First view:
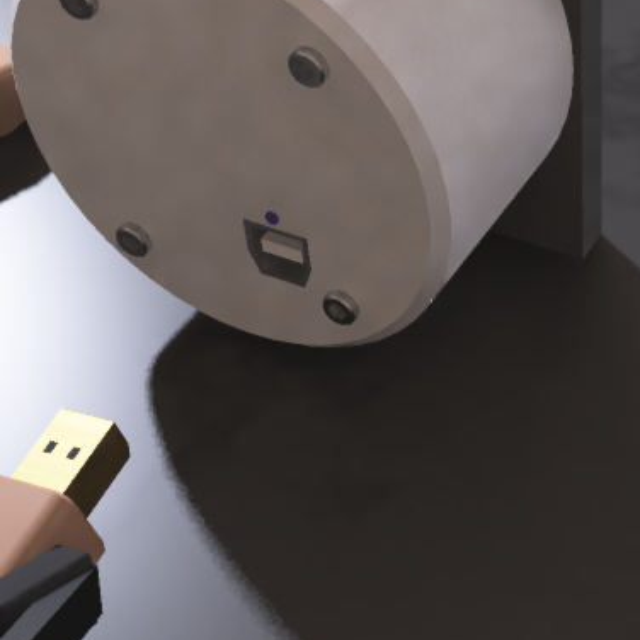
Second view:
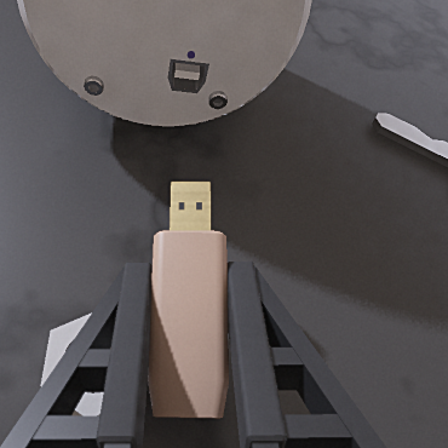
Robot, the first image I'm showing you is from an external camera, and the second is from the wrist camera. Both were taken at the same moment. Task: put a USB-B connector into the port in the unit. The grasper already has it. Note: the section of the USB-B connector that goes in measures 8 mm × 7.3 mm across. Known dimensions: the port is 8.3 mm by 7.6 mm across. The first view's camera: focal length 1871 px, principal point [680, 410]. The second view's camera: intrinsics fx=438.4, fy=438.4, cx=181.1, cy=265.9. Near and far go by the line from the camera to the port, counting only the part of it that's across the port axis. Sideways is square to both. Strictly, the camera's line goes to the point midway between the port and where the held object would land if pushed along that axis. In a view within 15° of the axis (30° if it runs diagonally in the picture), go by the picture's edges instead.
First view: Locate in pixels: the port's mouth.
[279, 254]
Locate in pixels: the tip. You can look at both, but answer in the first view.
[101, 432]
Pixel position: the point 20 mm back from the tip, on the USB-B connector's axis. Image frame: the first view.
[6, 564]
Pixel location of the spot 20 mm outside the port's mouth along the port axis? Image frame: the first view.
[196, 346]
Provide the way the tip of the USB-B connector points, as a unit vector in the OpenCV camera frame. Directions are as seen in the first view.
[0.39, -0.76, 0.52]
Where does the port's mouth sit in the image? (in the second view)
[187, 77]
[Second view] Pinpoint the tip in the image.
[190, 190]
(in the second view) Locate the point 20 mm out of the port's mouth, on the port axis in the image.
[187, 131]
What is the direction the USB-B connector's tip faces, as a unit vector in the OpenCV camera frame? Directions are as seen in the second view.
[0.02, -0.94, 0.33]
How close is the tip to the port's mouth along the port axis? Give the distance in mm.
40 mm
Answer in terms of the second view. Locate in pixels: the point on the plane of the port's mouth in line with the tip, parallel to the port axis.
[188, 67]
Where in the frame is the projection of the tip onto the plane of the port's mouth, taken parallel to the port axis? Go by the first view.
[276, 239]
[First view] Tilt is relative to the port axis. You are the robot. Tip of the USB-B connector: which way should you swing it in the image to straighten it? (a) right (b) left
a
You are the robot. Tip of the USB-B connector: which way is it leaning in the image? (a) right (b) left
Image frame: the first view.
b
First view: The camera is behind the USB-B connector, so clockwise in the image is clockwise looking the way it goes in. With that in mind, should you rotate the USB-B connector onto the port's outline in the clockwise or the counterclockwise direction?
Rotate it in the clockwise direction.
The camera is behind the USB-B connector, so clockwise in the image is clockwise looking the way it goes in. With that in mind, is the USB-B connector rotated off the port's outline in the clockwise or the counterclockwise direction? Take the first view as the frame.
It's rotated off in the counterclockwise direction.
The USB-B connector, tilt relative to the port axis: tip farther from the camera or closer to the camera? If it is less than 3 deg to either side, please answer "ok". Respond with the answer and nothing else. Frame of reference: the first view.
Closer
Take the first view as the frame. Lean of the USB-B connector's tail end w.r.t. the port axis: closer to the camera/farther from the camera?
Farther
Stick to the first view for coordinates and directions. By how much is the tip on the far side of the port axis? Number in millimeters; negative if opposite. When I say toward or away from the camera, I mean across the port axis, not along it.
-2
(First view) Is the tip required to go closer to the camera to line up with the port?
No
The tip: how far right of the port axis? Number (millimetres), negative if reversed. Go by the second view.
0
